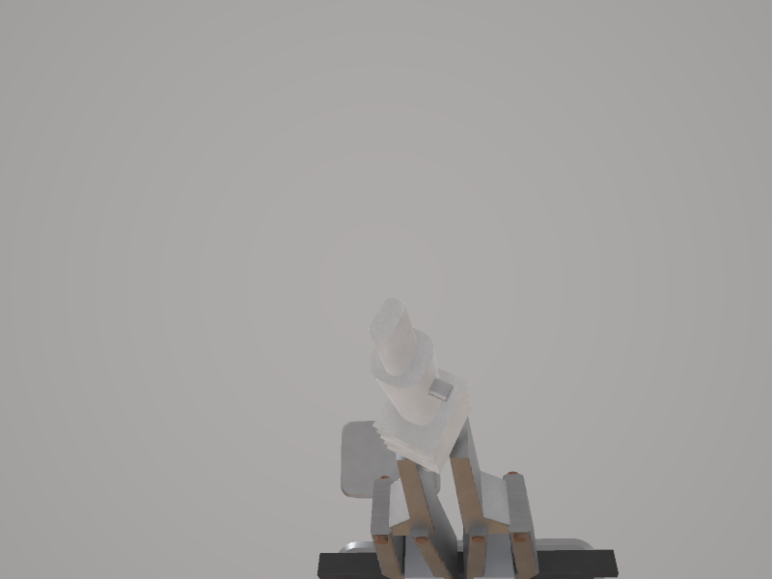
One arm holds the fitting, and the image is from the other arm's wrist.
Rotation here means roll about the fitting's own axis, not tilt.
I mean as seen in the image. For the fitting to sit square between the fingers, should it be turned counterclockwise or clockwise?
counterclockwise
